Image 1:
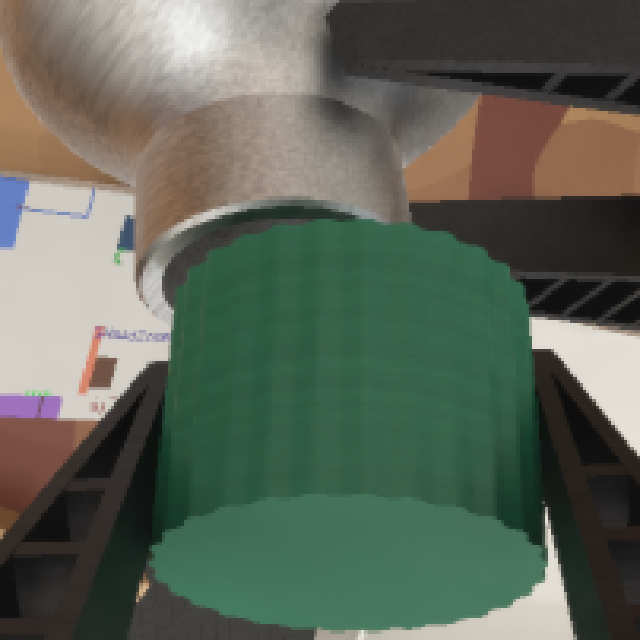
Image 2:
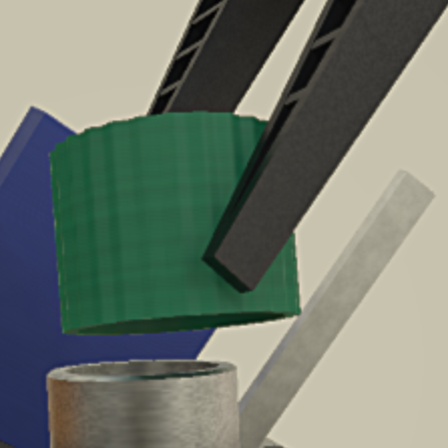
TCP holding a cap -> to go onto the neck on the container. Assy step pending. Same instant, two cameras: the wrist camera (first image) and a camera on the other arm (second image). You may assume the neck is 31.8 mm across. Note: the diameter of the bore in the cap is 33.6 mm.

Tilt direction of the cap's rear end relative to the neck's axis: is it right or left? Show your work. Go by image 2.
Leading end at [181, 324]
20 mm back along its center line: [171, 201]
If it were straight, that would be at [176, 198]
The difference has a component of 4.7 px left
At about 6.25 px/mm, that's 4.7 / 6.25 = 0.8 mm
Its rear end leans asin(0.8 / 20) = 2° that way, so its leading end points right
Answer: Left
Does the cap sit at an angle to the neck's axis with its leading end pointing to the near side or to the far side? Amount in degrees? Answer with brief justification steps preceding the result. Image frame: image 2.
If it were straight, the cap would be seen about 88° from end-on
It's seen about 94° from end-on
Its rear end leans 94 - 88 = 6° to the far side, so its leading end points to the near side
Answer: 6° to the near side
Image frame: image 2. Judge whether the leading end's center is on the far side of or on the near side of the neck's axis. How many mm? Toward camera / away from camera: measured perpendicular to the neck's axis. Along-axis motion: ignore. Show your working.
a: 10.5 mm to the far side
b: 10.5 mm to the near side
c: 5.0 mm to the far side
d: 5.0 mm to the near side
Image 2: leading end at [181, 324], neck at [142, 367]
Image 1: leading end at [351, 318], neck at [277, 282]
Let g be the gap along the axis, d the offset away from image 2's camera, and s the offset to the right in image 2
s ≈ 6.6 mm
In image 2 it looks 6.6 mm out along the axis: 1.0 g + 0.08 d = 6.6
In image 1 it looks 7.7 mm across the axis (right is positive): -0.86 d + 0.51 s = 7.7
Solving: g = 7.0 mm, d = -5.0 mm
Answer: d
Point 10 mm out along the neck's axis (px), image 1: [283, 361]
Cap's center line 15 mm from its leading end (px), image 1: [349, 445]
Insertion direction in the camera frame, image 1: [-0.08, -0.84, 0.54]
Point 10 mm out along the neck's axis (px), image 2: [139, 307]
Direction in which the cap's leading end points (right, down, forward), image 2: [0.08, 1.00, -0.03]
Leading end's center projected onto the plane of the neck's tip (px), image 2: [182, 368]
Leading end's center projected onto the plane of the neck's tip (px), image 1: [345, 262]
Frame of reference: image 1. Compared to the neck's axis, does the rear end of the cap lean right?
No
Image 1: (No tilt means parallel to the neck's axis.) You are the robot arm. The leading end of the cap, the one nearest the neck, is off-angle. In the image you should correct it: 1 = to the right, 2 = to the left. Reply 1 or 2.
2
